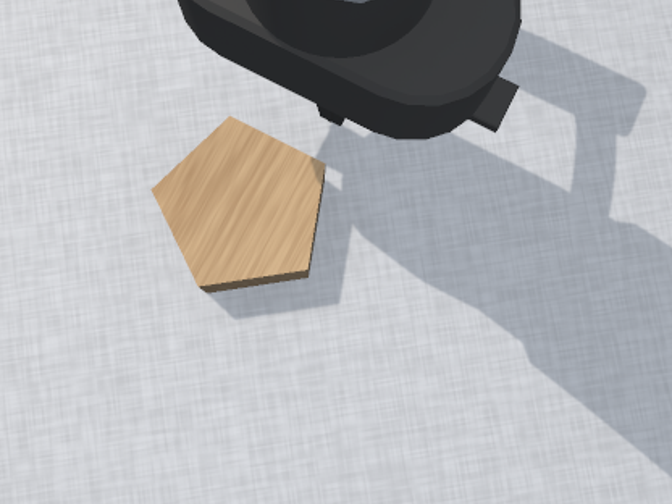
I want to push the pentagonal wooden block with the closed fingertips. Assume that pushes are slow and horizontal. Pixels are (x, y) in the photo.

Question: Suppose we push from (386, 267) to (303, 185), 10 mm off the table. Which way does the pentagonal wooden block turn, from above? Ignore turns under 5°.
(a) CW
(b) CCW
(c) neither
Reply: b
